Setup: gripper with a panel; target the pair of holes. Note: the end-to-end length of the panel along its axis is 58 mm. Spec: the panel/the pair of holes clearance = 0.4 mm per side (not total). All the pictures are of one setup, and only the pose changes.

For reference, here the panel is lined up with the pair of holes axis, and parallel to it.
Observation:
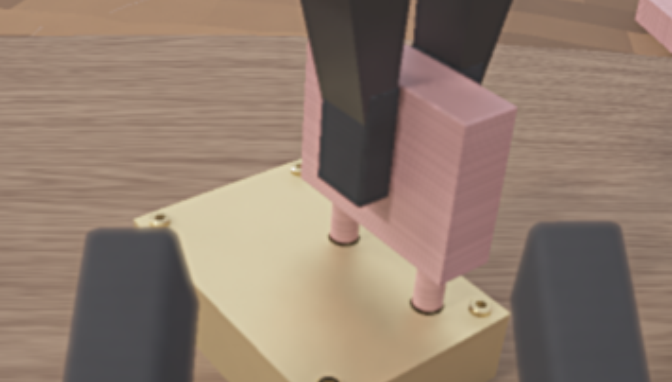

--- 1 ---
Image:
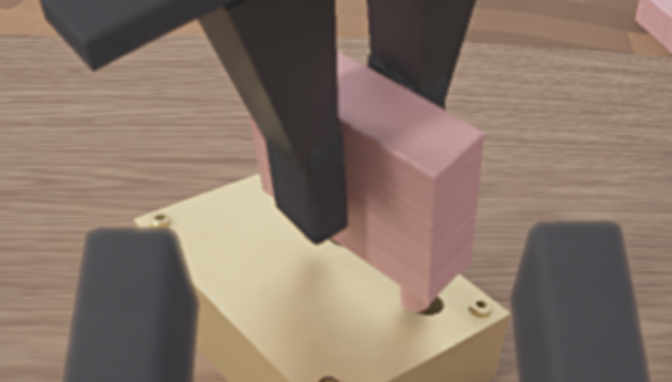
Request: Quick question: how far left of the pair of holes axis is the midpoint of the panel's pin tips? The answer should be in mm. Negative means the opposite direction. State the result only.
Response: 5
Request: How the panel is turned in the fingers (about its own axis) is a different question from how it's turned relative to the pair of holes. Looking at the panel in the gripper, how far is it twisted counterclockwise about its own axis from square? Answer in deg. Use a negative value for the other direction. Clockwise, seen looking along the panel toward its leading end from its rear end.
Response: 9.2
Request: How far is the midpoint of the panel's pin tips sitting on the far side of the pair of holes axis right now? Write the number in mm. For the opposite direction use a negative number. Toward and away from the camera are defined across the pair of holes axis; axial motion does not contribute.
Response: -4
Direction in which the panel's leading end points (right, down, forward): [0.03, 0.62, 0.79]

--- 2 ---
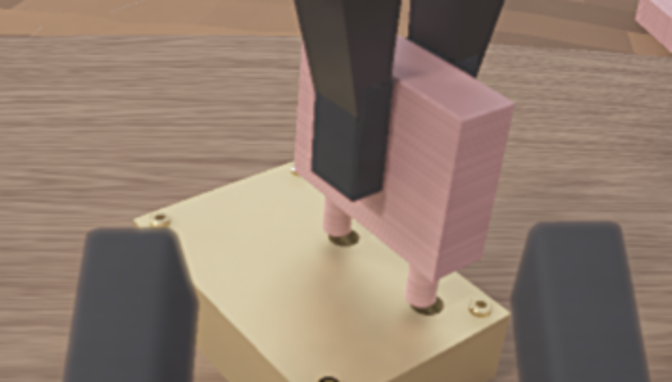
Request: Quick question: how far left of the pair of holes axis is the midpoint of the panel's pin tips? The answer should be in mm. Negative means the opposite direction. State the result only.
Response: 2
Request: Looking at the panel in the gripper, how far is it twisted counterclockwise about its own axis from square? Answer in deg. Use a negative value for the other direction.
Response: 0.0
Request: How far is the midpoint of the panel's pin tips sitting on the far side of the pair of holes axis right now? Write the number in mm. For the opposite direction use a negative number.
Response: -1
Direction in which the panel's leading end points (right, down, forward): [-0.10, 0.79, 0.61]

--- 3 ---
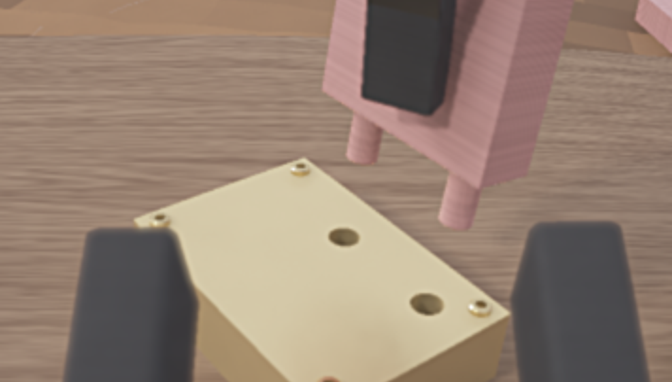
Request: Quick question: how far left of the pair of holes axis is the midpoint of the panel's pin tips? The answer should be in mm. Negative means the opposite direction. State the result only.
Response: -3
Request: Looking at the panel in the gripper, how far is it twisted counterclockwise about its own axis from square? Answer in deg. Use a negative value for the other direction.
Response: -24.7
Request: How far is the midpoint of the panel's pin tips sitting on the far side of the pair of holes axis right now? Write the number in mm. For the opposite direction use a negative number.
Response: -4
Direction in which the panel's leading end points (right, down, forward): [-0.16, 0.84, 0.52]
